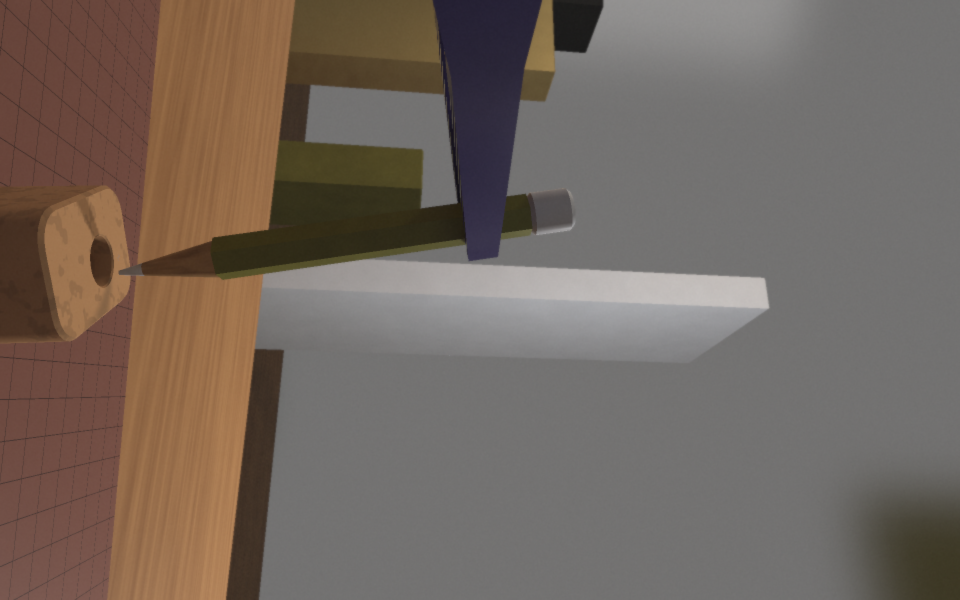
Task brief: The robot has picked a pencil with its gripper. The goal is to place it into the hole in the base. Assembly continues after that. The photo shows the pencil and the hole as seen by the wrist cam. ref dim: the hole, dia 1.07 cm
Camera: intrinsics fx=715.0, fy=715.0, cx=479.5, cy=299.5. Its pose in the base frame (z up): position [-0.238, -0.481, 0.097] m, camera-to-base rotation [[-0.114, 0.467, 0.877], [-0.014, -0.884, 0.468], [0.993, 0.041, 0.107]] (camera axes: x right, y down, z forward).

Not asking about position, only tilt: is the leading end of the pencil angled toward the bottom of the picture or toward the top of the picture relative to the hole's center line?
Down
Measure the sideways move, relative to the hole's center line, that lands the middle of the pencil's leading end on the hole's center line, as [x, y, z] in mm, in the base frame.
[-5.3, -0.2, -0.3]
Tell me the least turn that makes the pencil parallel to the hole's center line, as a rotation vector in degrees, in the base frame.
[6, 4, 0]
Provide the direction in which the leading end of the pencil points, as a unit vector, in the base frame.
[0.12, -0.15, -0.98]
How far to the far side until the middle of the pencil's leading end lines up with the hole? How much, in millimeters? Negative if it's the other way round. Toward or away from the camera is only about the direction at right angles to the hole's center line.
-4.7
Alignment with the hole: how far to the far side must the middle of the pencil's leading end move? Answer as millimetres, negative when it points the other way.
-4.7
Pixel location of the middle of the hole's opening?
(102, 261)
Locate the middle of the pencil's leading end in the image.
(119, 272)
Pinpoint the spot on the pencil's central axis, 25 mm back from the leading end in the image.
(234, 256)
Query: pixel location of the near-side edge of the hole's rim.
(90, 261)
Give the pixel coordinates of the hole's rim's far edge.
(113, 261)
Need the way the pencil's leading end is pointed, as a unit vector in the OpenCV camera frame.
[-0.99, 0.15, -0.07]
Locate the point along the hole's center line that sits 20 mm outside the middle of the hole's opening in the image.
(199, 259)
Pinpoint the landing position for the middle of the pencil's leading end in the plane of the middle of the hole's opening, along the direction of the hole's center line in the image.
(112, 273)
